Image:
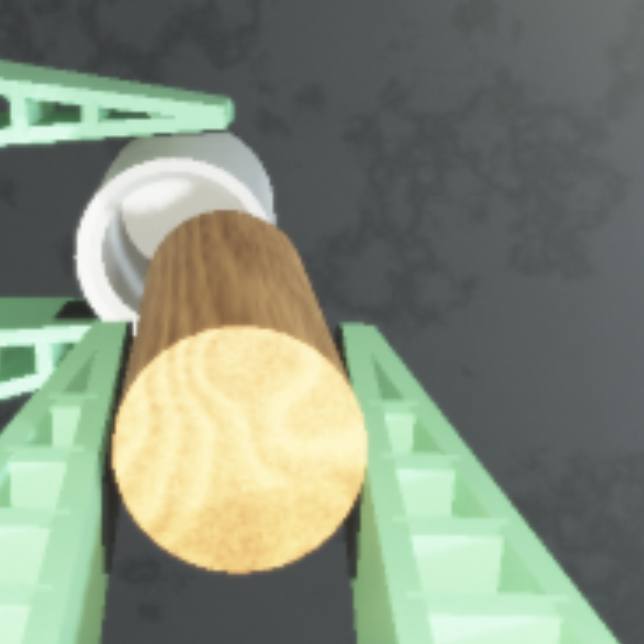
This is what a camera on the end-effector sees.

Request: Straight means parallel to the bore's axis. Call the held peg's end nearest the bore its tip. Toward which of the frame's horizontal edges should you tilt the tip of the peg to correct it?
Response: Toward the top edge

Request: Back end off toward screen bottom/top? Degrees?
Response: Toward screen top, 4.6°

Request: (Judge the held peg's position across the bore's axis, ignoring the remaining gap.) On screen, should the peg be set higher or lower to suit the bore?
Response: higher

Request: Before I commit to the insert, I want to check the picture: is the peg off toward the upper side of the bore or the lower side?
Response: It's off toward the lower side in the picture.

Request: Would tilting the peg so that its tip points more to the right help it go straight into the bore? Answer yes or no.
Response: yes

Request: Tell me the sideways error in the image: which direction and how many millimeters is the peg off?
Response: Right, 8.6 mm

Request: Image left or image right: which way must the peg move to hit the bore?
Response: Image left

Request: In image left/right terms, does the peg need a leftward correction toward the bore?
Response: Yes
